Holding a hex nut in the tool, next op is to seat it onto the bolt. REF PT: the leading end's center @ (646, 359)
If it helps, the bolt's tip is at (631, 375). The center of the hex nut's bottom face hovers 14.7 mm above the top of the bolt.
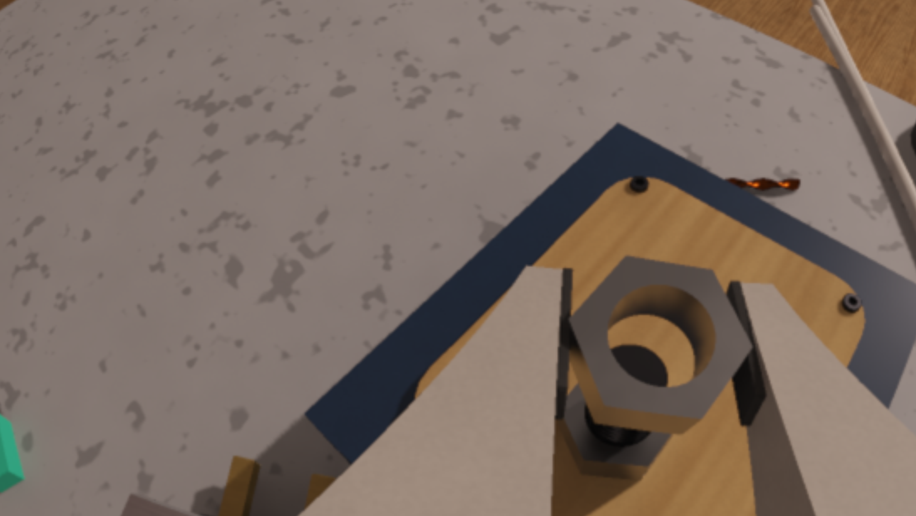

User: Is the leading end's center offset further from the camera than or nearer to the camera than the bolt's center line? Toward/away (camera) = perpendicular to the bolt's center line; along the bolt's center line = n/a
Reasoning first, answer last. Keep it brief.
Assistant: Leading end at (646, 359), bolt at (631, 375)
Gap along the axis ≈ 14.7 mm
Pushed straight on, it lands at (633, 400)
Its miss has a component of 23.8 px nearer to the camera
Scale that way ≈ 5.87 px/mm
Offset = 23.8 / 5.87 = 4.1 mm
=> Nearer

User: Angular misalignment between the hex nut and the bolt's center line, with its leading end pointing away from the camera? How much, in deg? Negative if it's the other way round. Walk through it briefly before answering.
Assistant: If it were straight, the hex nut would be seen about 27° from end-on
It's seen about 20° from end-on
Its top leans 27 - 20 = 7° nearer to the camera, so its leading end points further from the camera
=> 7

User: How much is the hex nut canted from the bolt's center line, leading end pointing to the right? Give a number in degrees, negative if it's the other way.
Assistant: -5

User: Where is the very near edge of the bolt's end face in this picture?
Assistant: (621, 407)

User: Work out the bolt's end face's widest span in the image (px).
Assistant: 74 px

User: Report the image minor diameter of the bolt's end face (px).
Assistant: 66 px

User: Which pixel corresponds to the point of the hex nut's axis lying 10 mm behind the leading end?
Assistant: (662, 334)
